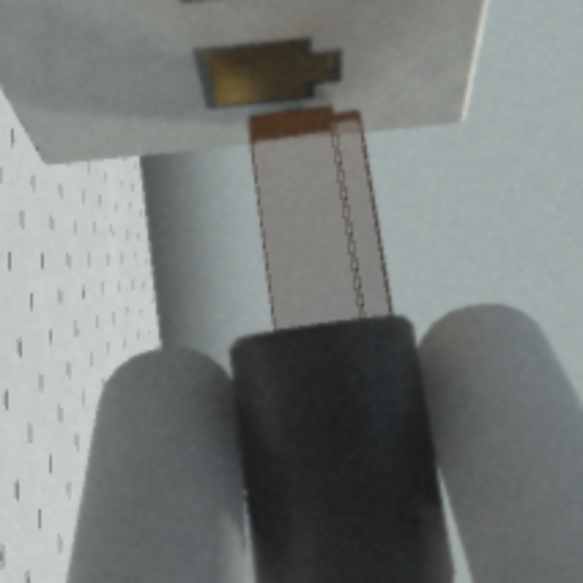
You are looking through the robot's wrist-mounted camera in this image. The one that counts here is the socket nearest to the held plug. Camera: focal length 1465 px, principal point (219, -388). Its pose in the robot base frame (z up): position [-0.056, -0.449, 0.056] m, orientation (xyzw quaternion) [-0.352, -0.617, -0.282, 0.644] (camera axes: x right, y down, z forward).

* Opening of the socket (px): (256, 74)
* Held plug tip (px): (290, 123)
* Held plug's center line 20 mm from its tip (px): (330, 407)
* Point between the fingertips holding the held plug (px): (327, 392)
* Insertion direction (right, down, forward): [-0.08, -0.80, 0.60]
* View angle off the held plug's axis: 79.5°
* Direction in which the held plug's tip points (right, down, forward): [-0.12, -0.86, 0.50]
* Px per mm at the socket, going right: 13.1
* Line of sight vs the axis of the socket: 70.9°
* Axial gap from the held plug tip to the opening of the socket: 1.8 mm
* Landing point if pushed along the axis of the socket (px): (288, 100)
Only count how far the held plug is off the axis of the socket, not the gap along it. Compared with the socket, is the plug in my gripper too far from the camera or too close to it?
It's too far from the camera.
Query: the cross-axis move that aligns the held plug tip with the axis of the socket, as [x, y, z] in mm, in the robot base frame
[0.0, -6.9, -2.2]
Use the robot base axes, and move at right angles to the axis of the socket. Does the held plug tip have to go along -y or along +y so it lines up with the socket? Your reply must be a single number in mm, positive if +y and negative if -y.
-6.9
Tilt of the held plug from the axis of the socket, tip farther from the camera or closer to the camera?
Closer
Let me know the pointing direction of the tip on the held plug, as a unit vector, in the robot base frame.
[-0.99, -0.12, -0.03]
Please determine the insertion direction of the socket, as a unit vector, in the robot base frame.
[-1.00, 0.00, 0.00]
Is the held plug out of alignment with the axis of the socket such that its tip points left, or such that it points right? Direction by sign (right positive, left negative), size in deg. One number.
-2.0
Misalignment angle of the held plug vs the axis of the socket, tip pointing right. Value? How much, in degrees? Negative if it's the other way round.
-2.0
